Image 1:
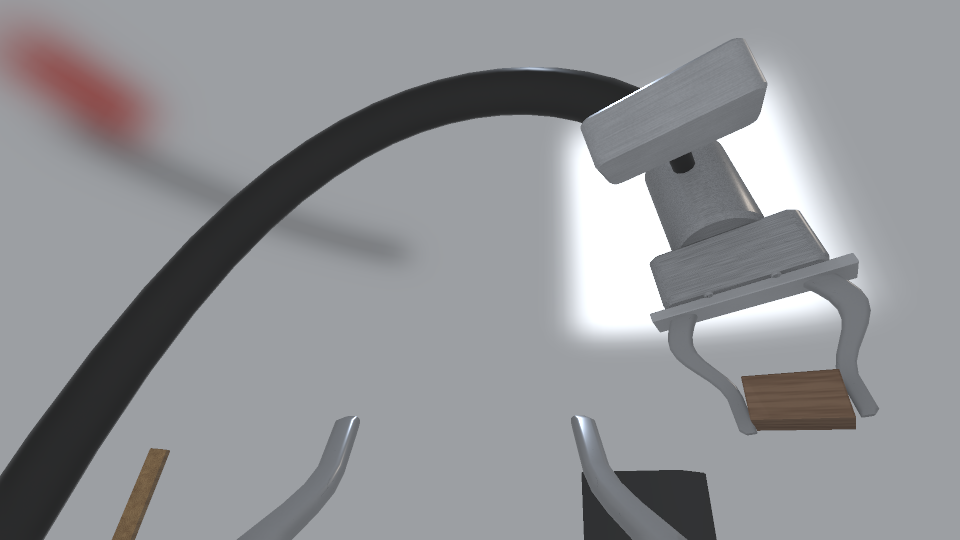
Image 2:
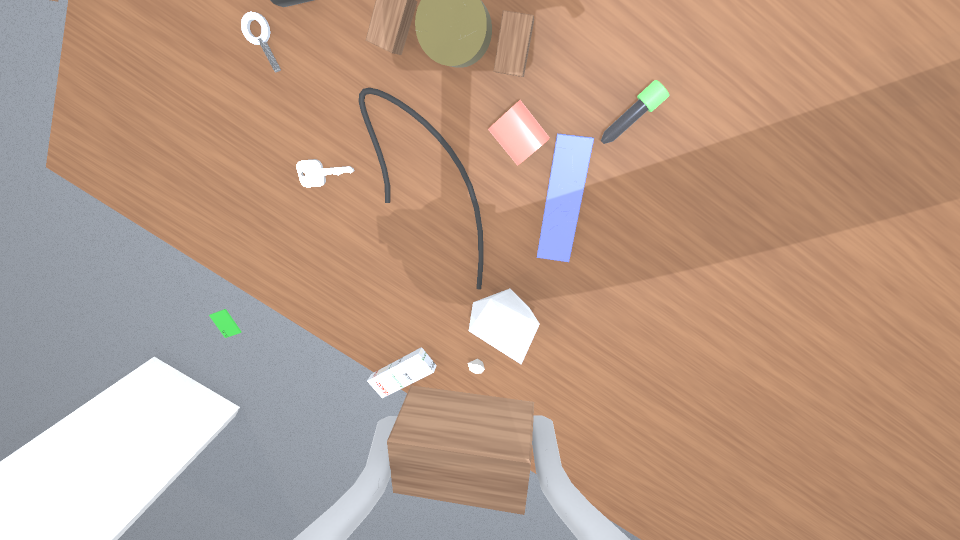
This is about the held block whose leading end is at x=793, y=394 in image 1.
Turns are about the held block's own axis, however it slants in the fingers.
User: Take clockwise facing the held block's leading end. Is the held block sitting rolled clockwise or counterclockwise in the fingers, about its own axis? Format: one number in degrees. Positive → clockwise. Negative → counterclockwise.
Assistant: 9.2

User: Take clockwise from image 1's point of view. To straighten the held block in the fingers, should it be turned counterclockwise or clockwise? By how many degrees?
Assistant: 9.2° counterclockwise
